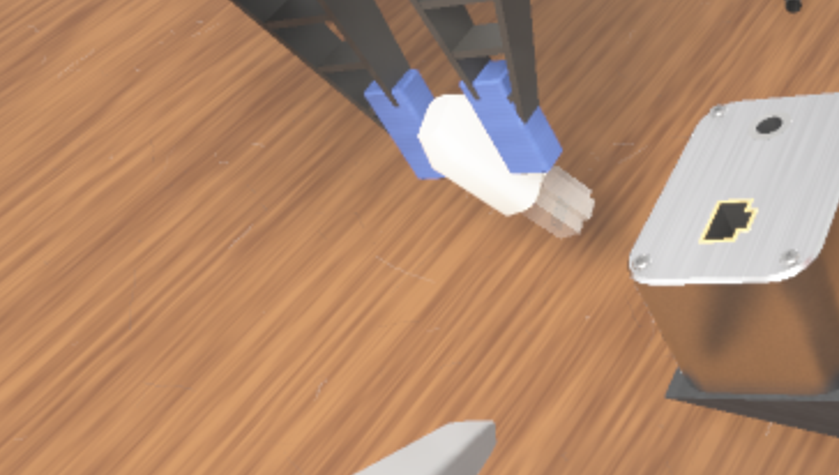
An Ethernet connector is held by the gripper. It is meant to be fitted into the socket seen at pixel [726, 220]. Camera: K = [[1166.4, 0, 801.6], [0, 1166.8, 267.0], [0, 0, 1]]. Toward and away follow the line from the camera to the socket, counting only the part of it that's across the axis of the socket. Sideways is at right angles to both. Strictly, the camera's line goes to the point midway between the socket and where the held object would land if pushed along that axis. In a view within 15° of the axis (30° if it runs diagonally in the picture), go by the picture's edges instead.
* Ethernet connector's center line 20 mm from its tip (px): (511, 169)
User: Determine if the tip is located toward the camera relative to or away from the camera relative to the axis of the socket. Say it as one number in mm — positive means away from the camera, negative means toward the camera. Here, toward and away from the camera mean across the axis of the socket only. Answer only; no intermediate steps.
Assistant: 22.8
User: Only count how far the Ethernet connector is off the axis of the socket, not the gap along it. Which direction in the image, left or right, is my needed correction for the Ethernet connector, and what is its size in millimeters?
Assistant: Right, 29.4 mm
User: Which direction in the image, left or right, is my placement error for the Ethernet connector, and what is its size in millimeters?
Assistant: Left, 29.4 mm
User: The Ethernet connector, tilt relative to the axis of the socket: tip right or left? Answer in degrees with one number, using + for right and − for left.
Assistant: 22
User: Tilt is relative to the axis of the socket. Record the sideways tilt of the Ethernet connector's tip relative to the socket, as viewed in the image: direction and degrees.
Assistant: Right, 22°
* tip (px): (576, 215)
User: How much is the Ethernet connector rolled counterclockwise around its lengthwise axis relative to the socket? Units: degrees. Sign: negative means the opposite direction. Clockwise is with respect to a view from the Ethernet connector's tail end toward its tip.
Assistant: -1
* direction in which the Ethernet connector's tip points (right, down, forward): [0.58, 0.46, 0.67]
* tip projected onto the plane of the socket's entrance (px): (582, 226)
